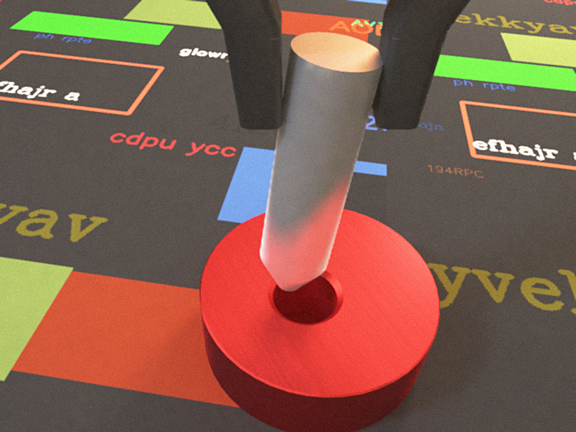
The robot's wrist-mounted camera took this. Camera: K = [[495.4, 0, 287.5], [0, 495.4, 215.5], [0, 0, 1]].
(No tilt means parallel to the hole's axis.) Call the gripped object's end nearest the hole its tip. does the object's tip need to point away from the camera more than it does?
yes
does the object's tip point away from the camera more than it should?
no
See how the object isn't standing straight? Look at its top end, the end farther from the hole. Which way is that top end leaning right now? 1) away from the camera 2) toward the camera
1
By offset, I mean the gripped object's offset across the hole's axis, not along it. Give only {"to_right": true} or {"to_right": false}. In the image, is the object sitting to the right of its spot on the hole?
{"to_right": false}
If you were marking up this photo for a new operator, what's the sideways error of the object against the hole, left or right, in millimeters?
Left, 5.7 mm
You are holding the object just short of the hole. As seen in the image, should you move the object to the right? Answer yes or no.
Yes
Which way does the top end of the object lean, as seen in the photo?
Right
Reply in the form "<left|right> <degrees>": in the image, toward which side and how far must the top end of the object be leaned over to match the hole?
left 5.2
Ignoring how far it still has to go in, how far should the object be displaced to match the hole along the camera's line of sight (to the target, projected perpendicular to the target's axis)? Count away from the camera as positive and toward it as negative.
+1.4 mm
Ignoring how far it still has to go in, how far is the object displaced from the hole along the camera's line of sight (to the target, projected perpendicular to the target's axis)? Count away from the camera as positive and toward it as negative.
-1.4 mm
